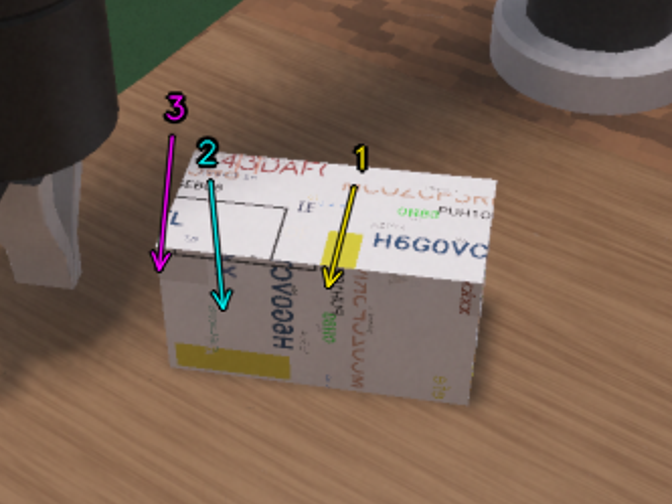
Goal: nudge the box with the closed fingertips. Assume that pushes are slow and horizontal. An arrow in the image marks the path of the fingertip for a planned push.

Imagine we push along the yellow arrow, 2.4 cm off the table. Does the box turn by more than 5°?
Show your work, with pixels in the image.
The push goes from [354, 187] to [328, 286].
In the image, it goes mostly down.
The center of mass is at [329, 275]. Projected to the push's height, it's at [329, 282].
The push's line passes through the center of mass.
Pushing down, through the center of mass, slides it with almost no turn.
Answer: No
